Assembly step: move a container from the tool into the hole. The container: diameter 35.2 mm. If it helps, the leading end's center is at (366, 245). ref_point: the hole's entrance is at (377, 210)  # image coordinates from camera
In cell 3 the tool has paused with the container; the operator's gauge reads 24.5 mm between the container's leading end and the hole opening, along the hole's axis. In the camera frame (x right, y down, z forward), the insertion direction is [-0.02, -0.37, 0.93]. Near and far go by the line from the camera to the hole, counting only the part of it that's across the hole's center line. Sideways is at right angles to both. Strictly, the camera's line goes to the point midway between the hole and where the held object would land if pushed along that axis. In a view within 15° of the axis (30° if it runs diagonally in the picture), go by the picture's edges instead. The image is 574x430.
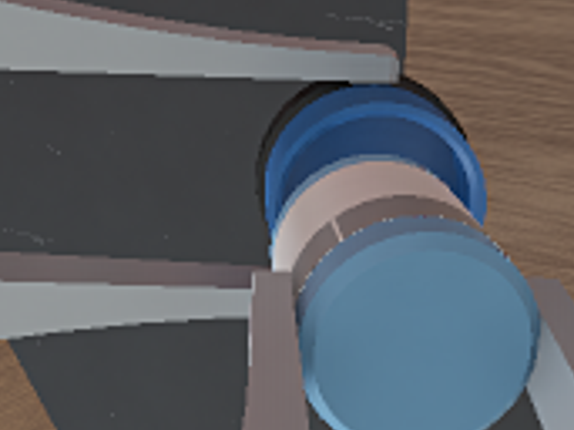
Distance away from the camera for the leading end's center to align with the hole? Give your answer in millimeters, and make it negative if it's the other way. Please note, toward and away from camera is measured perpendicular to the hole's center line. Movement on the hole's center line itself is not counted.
+4.0

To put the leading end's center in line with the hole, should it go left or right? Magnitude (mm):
right, 4.3 mm

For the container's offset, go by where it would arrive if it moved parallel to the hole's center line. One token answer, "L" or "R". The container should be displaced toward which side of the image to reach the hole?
R

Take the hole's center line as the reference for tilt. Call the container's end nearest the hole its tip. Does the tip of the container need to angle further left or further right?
Further right

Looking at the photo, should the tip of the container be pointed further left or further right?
It should be pointed further right.
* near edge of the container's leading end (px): (335, 169)
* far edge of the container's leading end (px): (395, 316)
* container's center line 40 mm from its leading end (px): (417, 344)
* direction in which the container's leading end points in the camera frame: [-0.07, -0.36, 0.93]
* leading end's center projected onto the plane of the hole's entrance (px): (350, 201)
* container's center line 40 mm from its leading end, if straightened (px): (404, 347)
